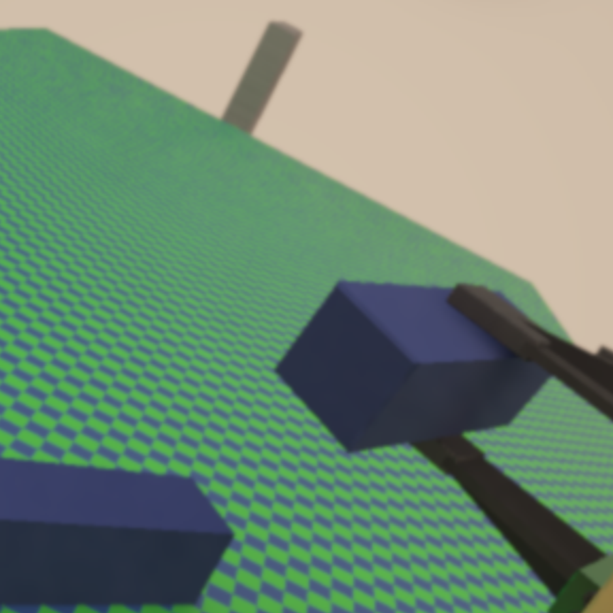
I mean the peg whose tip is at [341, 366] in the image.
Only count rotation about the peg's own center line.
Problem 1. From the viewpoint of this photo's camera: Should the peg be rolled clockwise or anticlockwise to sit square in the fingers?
Anticlockwise

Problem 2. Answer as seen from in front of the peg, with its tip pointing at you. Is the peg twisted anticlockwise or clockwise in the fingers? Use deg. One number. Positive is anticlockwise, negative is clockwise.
-6

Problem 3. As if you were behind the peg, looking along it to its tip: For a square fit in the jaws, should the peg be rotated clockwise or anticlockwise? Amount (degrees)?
Clockwise, 6°
